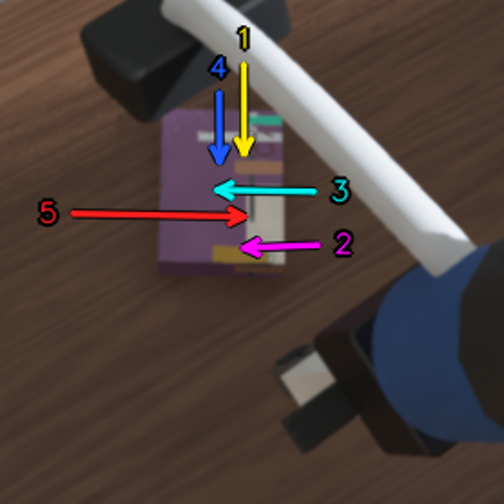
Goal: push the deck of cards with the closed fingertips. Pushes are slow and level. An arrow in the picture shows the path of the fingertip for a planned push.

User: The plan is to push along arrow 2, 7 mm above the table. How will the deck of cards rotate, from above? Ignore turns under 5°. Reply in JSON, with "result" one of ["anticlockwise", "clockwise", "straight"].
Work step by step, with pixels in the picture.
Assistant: The push goes from [317, 245] to [244, 247].
In the picture, it goes mostly left.
The center of mass is at [221, 191].
The push's line passes below the center of mass.
Pushing left, below the center of mass, turns it clockwise.
Answer: {"result": "clockwise"}
